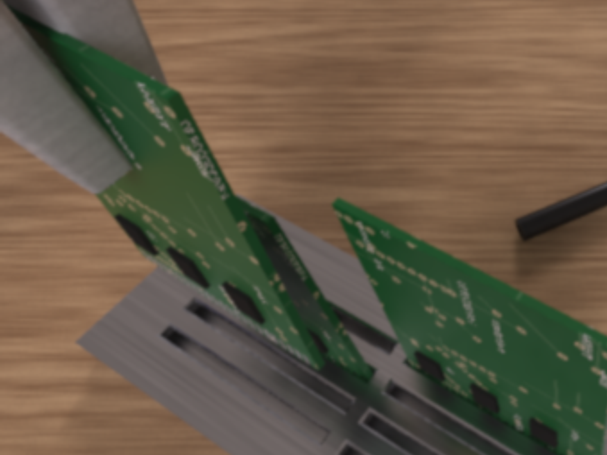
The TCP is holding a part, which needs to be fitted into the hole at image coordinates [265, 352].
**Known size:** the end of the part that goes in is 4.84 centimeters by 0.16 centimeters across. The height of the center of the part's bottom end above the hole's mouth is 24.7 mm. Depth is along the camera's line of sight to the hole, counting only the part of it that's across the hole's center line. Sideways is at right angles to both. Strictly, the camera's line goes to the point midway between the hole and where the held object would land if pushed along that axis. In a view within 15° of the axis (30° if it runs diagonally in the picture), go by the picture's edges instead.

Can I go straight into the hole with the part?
Not yet. Tilt the part's rear end 4 degrees left, pivoting on its bottom. Shift the part 0.7 mm left and 2.8 mm away from the camera. Then guide it straight in.
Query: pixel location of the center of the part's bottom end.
(230, 307)
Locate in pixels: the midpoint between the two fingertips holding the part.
(126, 150)
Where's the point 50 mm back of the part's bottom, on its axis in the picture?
(106, 126)
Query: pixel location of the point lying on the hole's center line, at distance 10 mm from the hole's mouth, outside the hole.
(248, 333)
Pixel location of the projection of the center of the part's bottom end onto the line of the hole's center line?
(219, 301)
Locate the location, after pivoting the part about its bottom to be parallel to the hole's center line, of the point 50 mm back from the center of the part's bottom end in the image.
(81, 141)
